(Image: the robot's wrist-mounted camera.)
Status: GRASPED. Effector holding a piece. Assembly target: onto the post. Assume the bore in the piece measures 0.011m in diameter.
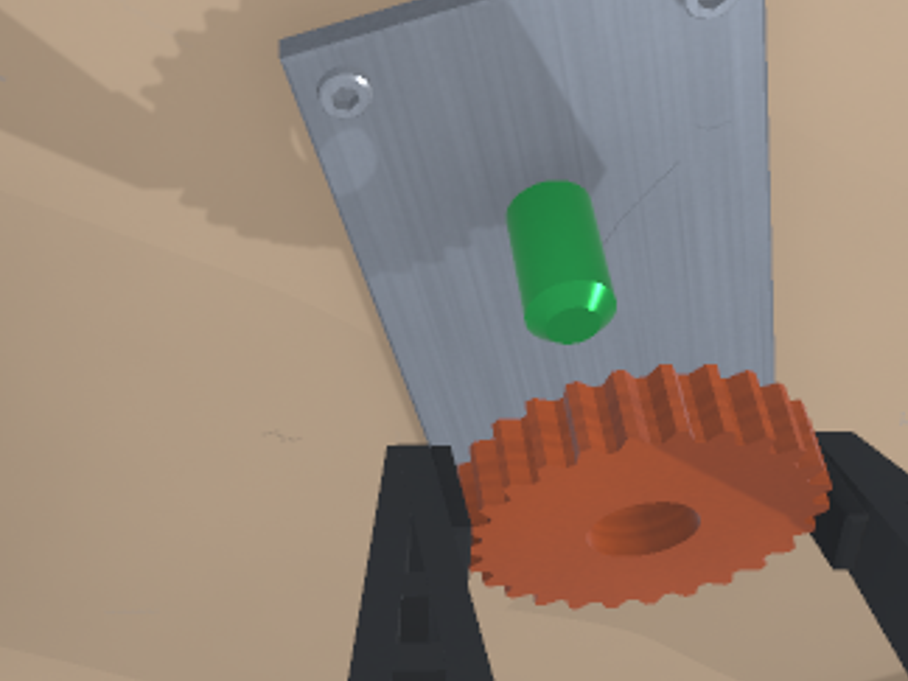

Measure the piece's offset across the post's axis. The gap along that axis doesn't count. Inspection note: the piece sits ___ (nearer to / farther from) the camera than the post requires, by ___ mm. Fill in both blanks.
Farther from, 2.1 mm
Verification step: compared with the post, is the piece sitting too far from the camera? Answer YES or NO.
YES
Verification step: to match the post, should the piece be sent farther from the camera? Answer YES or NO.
NO
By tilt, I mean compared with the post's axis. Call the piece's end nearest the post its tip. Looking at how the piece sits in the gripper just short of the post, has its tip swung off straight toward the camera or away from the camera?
Its tip has swung 4.3° toward the camera.
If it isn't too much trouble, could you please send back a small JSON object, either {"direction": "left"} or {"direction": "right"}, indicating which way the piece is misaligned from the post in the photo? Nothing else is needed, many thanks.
{"direction": "right"}
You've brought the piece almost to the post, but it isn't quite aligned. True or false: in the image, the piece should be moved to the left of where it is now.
True
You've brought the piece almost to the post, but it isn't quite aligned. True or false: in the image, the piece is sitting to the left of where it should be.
False
